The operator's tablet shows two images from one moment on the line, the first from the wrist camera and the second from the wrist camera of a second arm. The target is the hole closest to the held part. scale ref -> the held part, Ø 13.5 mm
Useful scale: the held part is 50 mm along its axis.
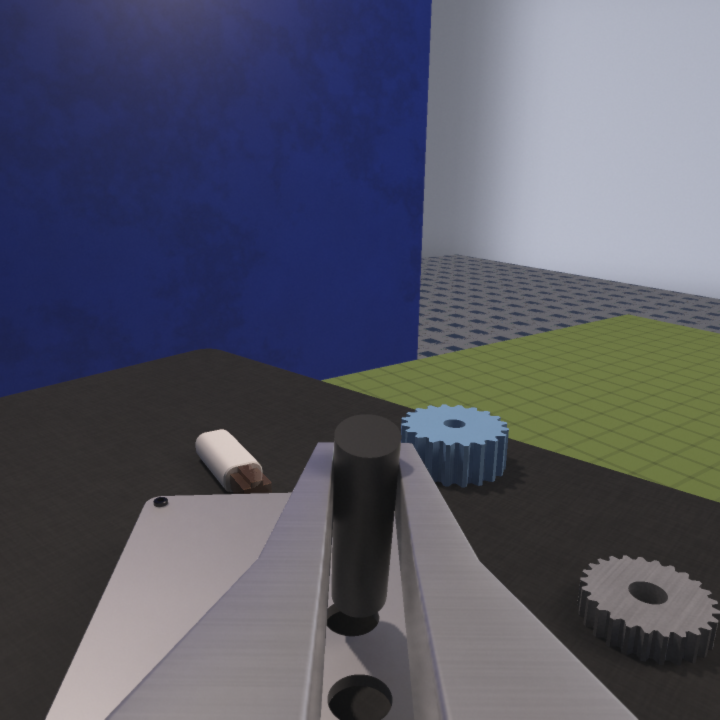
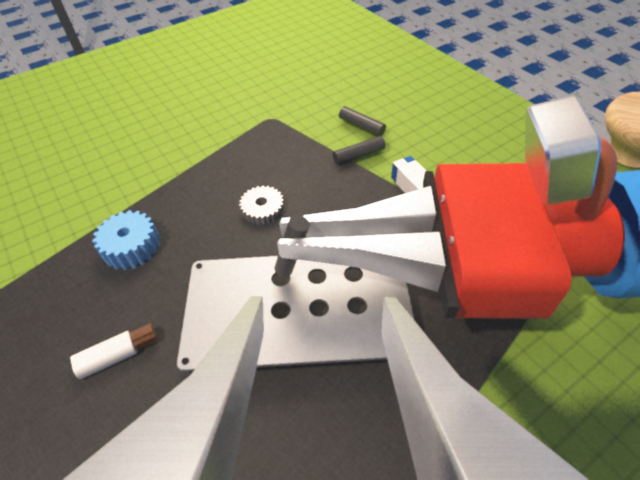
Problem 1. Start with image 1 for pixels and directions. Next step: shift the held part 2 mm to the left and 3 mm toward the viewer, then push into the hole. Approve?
No. That move goes the wrong way. Swing the held part's top 16 degrees away from the viewer, pivoting on its leading end. Shift the held part 2 mm to the left and 3 mm away from the viewer. Then guide it straight in.
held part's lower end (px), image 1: (359, 593)
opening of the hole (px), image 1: (351, 617)
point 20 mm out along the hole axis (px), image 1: (352, 547)
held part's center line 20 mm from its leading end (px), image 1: (362, 536)
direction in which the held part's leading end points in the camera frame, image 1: [-0.04, 0.83, 0.55]
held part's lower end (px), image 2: (283, 269)
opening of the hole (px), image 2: (280, 278)
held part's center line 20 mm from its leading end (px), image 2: (289, 251)
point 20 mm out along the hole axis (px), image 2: (277, 261)
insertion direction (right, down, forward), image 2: [0.03, 0.63, 0.78]
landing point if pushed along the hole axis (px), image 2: (284, 276)
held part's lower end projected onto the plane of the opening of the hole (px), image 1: (358, 624)

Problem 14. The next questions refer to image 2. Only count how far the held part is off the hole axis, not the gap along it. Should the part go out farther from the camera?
No

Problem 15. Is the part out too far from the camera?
Yes
